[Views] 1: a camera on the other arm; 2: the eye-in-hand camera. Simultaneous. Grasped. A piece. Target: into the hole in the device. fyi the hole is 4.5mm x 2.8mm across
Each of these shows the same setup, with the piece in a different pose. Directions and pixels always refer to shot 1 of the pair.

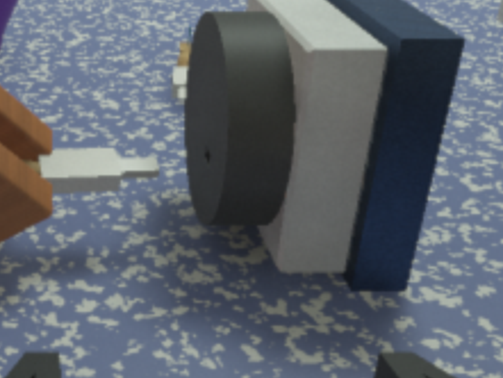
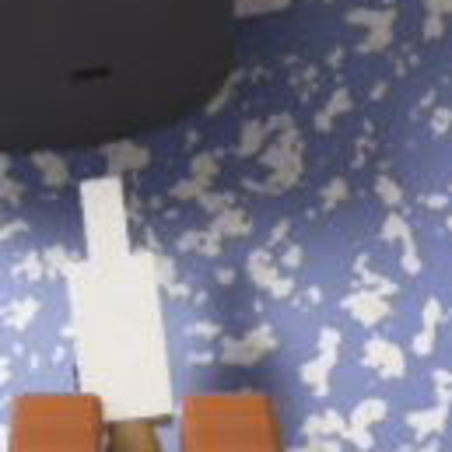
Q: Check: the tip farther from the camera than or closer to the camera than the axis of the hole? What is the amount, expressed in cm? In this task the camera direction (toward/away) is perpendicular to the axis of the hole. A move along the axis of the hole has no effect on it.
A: farther, 0.1 cm
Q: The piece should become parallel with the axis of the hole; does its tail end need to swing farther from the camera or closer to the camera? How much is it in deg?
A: farther, 7°
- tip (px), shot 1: [157, 167]
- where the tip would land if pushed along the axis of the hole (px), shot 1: [206, 167]

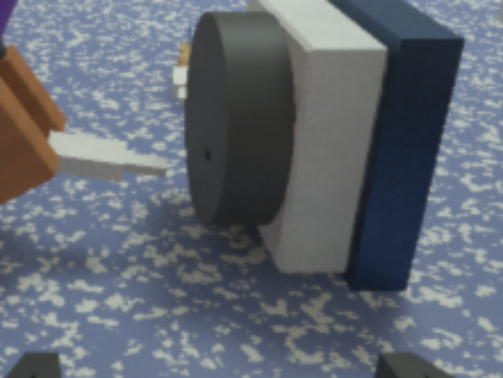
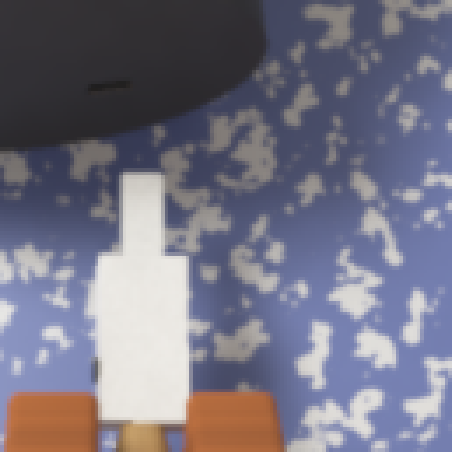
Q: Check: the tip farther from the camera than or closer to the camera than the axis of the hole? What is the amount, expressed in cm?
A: closer, 0.1 cm
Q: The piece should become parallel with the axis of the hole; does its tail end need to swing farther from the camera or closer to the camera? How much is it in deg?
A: closer, 3°
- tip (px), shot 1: [166, 167]
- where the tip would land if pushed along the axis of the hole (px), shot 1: [208, 168]

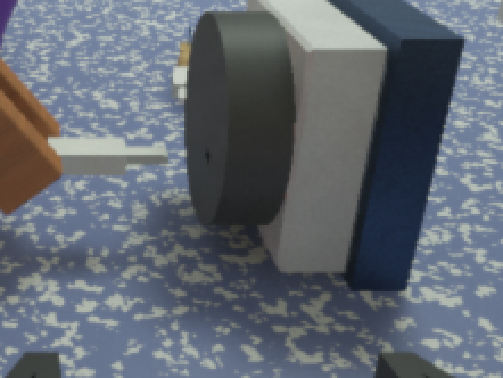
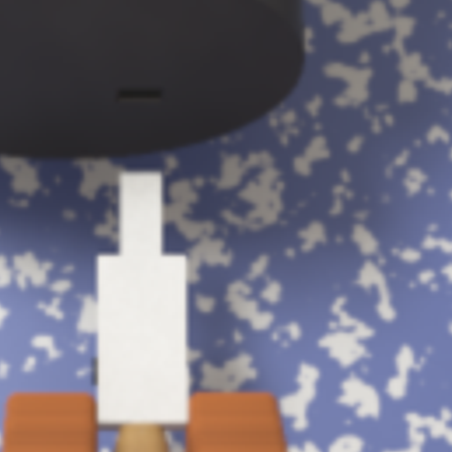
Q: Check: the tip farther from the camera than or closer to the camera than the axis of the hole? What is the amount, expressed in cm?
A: 0.0 cm
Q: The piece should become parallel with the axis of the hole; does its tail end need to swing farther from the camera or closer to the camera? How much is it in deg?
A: 0°
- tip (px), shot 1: [166, 156]
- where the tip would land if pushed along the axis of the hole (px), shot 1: [207, 156]
